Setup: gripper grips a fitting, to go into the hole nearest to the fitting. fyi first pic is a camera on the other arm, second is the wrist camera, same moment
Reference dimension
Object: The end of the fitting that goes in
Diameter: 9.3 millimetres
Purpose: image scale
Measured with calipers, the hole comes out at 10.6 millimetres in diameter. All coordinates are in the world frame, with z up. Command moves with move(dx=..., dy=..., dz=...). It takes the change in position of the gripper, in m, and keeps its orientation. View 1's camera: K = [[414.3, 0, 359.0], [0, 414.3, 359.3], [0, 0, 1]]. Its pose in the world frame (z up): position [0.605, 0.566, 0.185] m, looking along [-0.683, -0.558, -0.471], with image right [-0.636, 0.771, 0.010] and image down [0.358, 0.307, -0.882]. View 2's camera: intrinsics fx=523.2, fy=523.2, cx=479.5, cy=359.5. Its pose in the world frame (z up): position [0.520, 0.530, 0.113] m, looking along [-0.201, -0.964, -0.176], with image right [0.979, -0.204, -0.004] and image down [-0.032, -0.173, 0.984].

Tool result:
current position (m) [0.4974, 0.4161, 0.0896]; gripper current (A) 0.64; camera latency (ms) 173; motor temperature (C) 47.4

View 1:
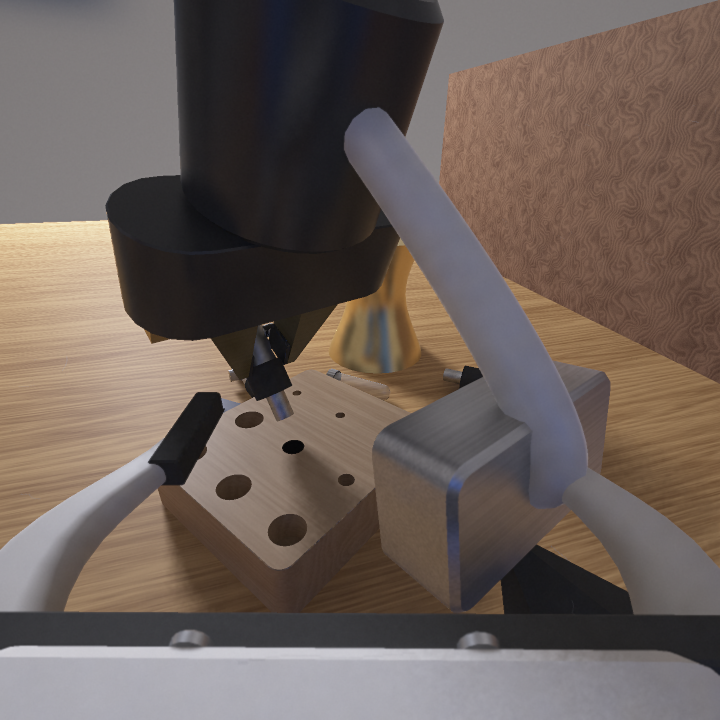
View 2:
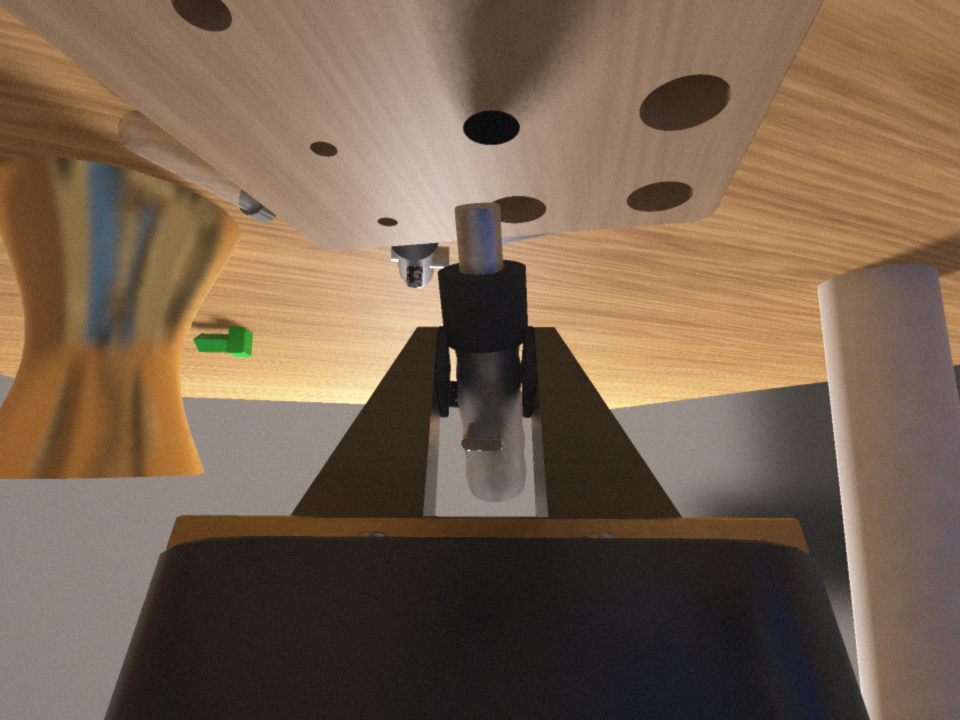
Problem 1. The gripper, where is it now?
[0.4974, 0.4161, 0.0896]

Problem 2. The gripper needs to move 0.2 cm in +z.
move(dx=0.0000, dy=0.0000, dz=0.0020)
